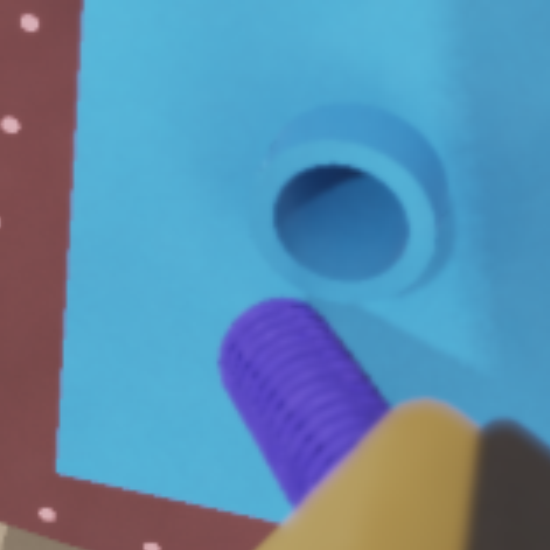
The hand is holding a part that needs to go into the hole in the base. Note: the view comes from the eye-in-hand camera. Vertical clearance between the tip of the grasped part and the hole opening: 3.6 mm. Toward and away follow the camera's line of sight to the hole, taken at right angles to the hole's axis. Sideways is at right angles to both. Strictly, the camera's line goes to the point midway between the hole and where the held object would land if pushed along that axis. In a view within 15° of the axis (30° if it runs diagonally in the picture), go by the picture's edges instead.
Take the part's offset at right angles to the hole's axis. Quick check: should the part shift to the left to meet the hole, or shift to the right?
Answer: It should shift to the right.
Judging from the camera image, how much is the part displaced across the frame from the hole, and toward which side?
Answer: 0.9 mm toward the left
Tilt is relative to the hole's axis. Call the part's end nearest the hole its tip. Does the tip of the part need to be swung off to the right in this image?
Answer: Yes.
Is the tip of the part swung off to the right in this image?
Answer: No.
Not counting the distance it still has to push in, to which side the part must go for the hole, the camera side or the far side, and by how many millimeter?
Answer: To the camera side, 8.9 mm.
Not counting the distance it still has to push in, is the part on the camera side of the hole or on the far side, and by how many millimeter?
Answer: On the far side, 8.9 mm.
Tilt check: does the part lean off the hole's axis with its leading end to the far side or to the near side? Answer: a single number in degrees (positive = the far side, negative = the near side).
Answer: 25
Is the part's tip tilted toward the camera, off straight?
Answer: No.
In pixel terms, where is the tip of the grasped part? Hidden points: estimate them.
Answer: (273, 350)
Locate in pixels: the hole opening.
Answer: (340, 223)
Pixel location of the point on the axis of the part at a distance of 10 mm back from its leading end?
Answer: (317, 417)
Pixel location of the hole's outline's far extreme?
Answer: (319, 275)
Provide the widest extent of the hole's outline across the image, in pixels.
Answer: 140 px
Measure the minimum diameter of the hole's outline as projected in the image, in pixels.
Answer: 114 px
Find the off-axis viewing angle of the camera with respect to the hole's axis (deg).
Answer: 37 deg
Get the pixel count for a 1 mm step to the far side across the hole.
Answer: 12.3
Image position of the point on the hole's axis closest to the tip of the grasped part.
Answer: (327, 256)
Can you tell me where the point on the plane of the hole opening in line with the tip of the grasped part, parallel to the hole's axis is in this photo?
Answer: (287, 316)
